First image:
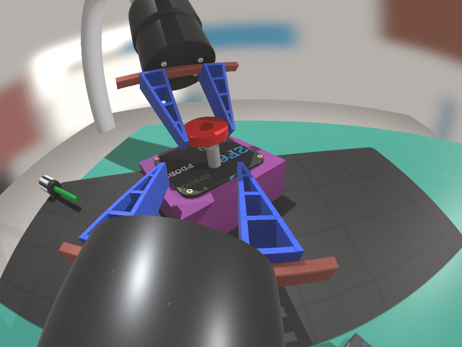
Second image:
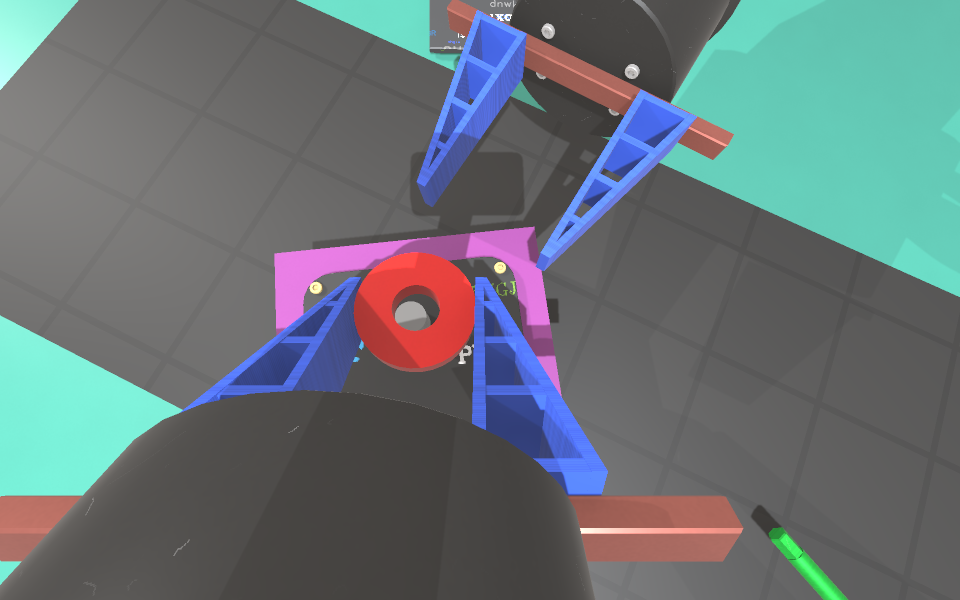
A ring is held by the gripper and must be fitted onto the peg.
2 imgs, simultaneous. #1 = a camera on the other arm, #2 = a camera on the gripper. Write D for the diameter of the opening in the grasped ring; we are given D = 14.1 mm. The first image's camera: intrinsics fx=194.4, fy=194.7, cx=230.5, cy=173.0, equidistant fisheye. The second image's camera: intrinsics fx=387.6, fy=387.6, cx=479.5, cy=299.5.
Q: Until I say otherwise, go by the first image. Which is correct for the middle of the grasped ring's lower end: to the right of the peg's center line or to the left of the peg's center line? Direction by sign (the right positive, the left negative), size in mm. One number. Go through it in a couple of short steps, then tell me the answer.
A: Bottom at [205, 134], peg at [212, 146]
Gap along the axis ≈ 11.3 mm
Pushed straight on, it lands at [207, 147]
Its miss has a component of 4.9 px to the left
Scale that way ≈ 1.22 px/mm
Offset = 4.9 / 1.22 = 4.0 mm
Answer: -4.0
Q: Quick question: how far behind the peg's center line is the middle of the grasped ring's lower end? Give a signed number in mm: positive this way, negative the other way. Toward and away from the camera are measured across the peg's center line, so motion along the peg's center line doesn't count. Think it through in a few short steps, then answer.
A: Bottom at [205, 134], peg at [212, 146]
Gap along the axis ≈ 11.3 mm
Pushed straight on, it lands at [207, 147]
Its miss has a component of 0.2 px toward the viewer
Scale that way ≈ 0.53 px/mm
Offset = 0.2 / 0.53 = 0.4 mm
Answer: -0.4
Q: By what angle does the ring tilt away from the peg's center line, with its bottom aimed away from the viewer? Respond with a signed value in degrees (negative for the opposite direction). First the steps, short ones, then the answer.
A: If it were straight, the ring would be seen about 68° from end-on
It's seen about 60° from end-on
Its back end leans 68 - 60 = 8° toward the viewer, so its bottom points away from the viewer
Answer: 8
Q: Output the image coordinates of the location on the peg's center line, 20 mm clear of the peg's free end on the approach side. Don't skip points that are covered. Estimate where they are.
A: [209, 123]
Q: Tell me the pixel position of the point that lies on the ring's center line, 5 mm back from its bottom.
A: [205, 129]
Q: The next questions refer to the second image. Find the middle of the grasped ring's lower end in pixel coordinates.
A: [417, 315]
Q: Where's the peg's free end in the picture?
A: [410, 316]
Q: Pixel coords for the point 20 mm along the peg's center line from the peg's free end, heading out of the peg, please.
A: [401, 306]
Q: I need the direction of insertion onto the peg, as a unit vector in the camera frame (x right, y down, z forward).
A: [-0.04, 0.20, 0.98]
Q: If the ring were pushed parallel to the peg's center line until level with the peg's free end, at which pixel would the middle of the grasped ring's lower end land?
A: [421, 320]
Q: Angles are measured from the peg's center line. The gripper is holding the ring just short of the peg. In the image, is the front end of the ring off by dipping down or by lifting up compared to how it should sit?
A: down
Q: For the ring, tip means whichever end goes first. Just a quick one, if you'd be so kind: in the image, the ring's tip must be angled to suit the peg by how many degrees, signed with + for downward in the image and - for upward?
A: -7°
